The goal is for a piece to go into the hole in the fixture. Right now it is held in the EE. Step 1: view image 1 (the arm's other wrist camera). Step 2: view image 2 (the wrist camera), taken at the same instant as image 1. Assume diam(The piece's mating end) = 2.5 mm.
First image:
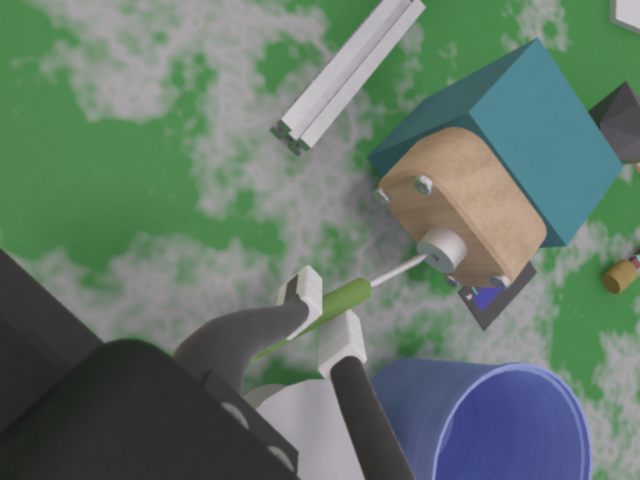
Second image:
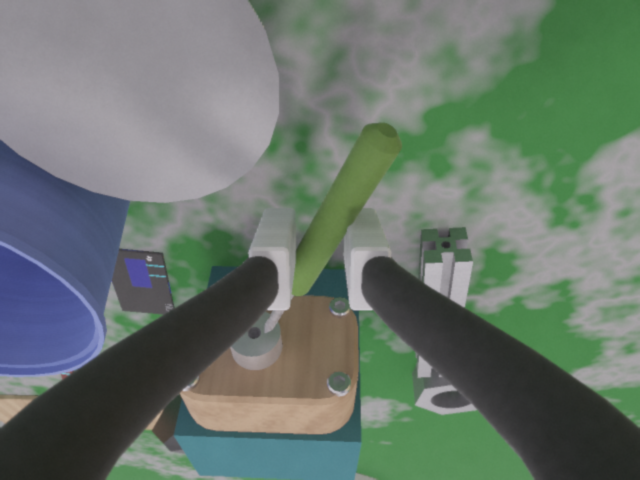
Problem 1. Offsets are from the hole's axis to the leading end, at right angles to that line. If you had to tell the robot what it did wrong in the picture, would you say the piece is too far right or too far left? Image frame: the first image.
I'd say it's too far left.
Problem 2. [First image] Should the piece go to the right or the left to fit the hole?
It should go to the right.
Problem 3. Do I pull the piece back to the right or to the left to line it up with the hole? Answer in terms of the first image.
right
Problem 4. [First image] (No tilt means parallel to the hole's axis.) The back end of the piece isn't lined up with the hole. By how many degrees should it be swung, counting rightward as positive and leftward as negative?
+18.1°
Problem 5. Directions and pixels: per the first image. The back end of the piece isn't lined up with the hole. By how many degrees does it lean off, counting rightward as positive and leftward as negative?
-18.1°
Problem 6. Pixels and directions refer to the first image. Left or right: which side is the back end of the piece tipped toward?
Left
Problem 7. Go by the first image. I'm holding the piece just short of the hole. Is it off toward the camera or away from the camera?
It's off toward the camera.
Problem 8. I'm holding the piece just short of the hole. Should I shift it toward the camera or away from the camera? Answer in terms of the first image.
I should shift it away from the camera.
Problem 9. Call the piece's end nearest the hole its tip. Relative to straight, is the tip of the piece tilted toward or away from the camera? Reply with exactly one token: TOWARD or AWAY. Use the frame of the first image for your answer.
AWAY
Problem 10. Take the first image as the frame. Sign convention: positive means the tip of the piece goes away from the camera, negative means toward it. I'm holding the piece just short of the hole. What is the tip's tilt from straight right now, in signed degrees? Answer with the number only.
10.4
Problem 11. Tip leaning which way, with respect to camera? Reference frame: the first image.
Away from the camera.
